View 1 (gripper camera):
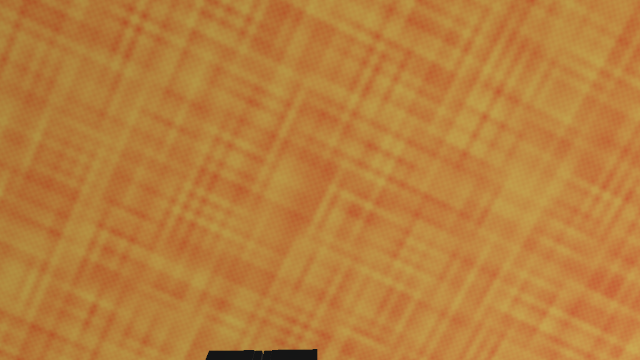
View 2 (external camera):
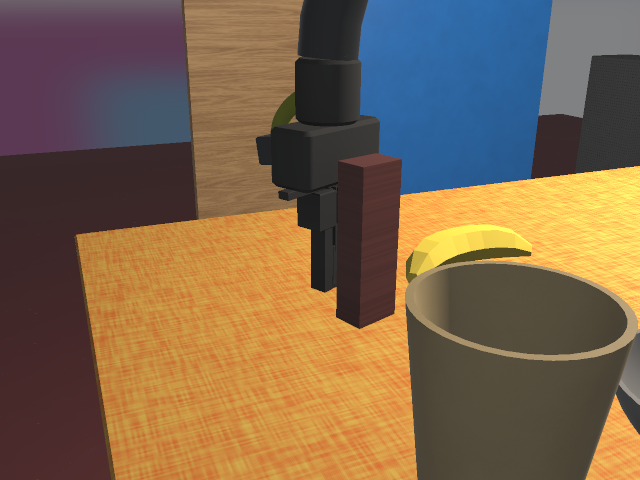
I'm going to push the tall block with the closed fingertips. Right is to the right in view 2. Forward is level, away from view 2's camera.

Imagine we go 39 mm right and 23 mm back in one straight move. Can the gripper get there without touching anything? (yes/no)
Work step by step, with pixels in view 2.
Path of the gripper's tip: (326, 286) to (376, 298)
Height above the table: 5 mm to 5 mm
After 16 mm, the body of the gripper hits the tall block at (338, 190).
Answer: no
